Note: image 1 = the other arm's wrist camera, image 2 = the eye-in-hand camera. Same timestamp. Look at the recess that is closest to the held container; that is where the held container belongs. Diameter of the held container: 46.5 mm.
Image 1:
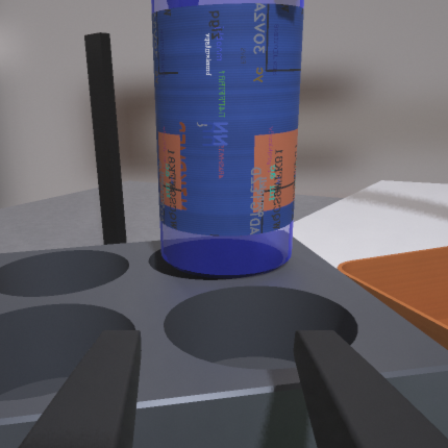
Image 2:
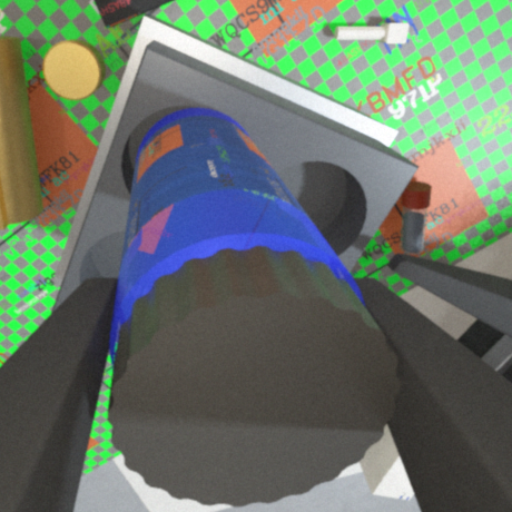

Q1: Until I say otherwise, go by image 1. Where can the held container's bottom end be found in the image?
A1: (225, 255)
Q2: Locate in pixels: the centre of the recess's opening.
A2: (215, 256)
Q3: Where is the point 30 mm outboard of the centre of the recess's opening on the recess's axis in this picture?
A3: (212, 175)
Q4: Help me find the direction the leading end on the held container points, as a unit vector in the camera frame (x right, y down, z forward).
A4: [0.02, 0.95, 0.32]
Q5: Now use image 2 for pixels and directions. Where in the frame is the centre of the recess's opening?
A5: (184, 168)
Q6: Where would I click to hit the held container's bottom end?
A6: (196, 166)
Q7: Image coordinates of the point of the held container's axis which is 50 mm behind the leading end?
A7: (210, 224)
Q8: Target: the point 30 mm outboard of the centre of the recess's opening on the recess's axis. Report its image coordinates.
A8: (184, 198)
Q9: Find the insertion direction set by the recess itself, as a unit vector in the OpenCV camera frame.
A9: [-0.03, -0.40, 0.92]
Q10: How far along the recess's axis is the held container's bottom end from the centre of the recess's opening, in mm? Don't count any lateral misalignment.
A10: 1.4 mm
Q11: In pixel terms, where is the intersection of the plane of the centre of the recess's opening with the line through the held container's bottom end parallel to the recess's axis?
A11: (196, 165)
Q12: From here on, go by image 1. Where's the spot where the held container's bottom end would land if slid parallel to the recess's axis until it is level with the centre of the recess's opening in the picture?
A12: (225, 259)
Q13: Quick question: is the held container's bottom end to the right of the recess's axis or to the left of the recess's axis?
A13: Right
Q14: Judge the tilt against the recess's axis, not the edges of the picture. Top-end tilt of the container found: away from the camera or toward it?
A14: The top end is tilted 3° toward the camera.
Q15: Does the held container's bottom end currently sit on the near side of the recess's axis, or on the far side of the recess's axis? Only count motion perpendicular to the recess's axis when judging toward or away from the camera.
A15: Near side
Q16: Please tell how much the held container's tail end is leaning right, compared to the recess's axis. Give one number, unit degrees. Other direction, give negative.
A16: +2
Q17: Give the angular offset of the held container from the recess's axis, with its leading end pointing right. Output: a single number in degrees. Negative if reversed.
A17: -2
